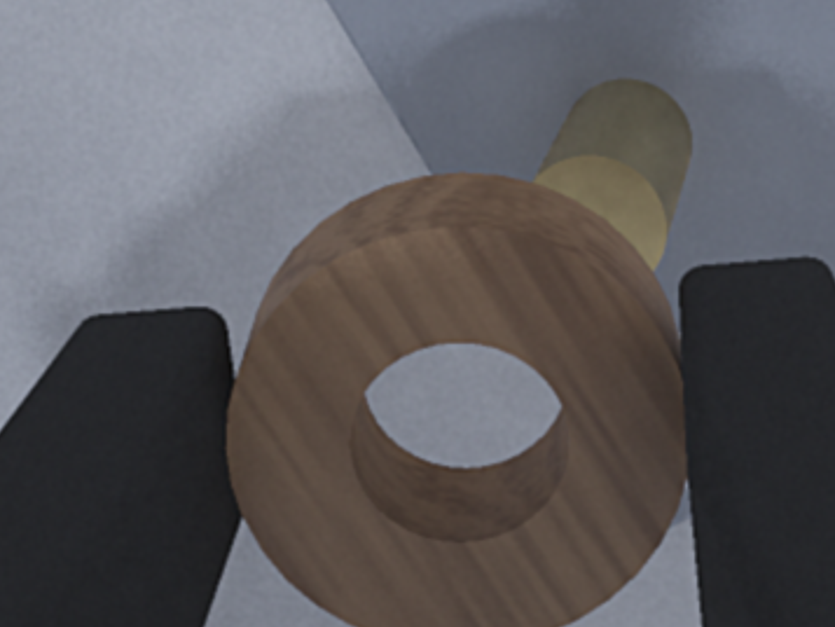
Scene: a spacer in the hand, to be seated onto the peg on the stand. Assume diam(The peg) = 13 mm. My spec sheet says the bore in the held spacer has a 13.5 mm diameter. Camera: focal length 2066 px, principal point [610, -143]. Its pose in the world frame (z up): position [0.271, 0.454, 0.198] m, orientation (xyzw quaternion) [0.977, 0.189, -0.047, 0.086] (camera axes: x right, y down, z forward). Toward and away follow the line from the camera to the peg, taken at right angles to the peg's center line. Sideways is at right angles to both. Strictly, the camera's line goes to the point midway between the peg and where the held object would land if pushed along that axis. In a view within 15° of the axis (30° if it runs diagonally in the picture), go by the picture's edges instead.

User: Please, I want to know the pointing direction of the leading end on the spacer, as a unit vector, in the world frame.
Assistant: [-0.17, 0.02, -0.99]

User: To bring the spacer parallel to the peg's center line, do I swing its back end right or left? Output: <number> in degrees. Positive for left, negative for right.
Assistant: 10

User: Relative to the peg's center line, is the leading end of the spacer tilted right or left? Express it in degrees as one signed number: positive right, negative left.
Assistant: -10

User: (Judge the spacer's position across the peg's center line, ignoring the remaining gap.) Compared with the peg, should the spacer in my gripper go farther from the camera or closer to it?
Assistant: It should go farther from the camera.

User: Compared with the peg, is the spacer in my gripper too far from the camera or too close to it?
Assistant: It's too close to the camera.

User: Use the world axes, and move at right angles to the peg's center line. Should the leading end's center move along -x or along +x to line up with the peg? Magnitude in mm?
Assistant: +x, 4.1 mm

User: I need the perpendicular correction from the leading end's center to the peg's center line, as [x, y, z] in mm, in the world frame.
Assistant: [4.1, -3.1, 0.0]

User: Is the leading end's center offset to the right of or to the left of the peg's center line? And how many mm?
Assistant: left, 4.2 mm

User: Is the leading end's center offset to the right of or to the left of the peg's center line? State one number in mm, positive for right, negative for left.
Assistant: -4.2

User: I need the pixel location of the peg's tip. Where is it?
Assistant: [592, 228]

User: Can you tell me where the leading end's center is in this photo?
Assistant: [465, 374]

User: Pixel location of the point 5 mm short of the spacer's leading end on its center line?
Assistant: [462, 411]

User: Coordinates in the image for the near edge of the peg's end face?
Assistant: [621, 162]

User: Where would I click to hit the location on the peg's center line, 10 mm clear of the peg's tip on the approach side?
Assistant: [575, 267]

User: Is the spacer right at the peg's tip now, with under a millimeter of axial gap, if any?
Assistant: no

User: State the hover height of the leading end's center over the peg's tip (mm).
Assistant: 43.0 mm

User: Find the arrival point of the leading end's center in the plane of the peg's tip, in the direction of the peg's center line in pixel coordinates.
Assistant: [561, 177]

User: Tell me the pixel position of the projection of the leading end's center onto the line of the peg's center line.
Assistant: [505, 439]
